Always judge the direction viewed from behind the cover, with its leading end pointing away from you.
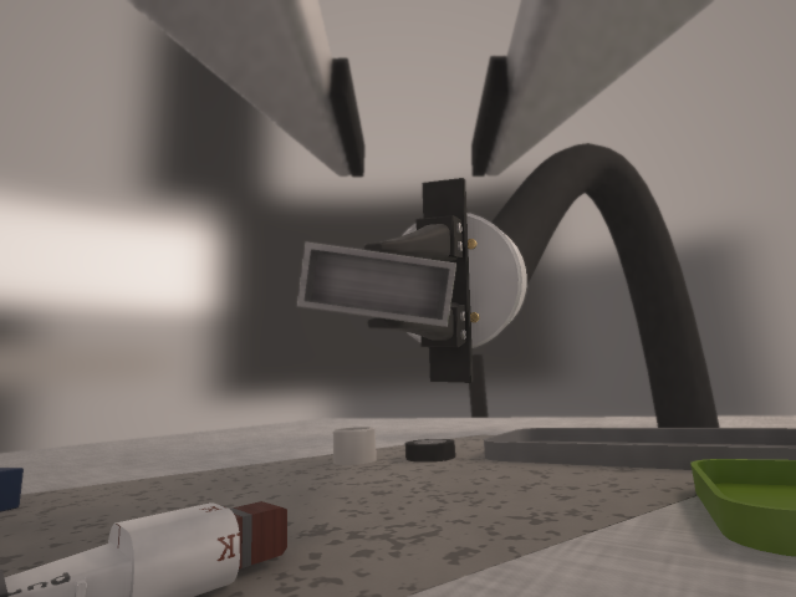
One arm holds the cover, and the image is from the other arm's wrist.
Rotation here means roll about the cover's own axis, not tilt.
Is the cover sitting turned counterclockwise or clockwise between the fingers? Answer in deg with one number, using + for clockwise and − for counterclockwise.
-10
